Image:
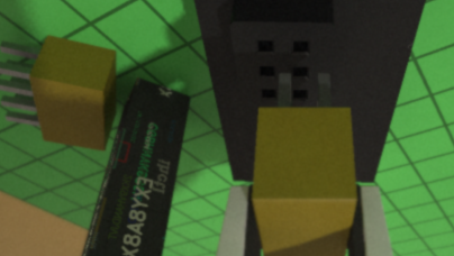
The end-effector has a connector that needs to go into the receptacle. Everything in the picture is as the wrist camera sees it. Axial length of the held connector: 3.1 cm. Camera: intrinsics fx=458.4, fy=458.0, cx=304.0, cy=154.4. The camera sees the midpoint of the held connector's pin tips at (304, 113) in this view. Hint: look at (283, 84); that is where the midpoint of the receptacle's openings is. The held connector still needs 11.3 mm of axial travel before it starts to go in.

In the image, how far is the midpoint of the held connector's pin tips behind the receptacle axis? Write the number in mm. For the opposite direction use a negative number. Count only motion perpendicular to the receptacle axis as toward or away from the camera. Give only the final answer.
-2.5

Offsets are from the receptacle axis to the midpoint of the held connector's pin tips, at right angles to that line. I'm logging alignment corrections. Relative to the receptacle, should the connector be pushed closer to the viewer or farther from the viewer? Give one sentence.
It should be pushed farther from the viewer.

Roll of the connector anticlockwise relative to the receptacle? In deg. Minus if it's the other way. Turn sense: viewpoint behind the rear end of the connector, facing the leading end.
+1

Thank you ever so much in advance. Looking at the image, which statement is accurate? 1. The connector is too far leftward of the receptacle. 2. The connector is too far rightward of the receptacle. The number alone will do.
2

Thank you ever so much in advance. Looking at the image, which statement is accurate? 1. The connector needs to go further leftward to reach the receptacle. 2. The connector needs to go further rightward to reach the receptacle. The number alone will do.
1

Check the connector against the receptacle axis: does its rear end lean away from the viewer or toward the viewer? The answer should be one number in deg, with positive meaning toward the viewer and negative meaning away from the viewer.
0
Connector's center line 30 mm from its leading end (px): (304, 234)
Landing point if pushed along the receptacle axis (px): (304, 77)
